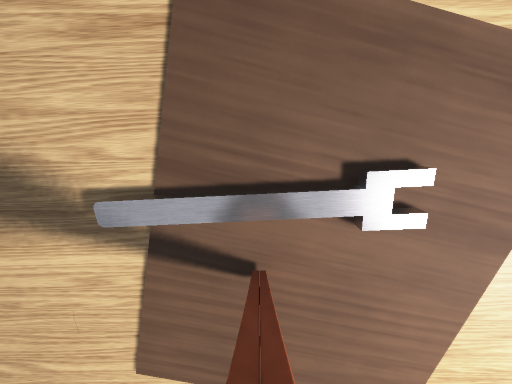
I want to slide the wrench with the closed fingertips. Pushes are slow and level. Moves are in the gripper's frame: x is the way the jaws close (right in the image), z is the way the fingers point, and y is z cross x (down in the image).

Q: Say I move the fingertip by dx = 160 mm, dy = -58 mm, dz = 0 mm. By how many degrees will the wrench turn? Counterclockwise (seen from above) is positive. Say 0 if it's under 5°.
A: 0

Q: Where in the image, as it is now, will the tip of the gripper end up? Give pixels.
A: (508, 197)
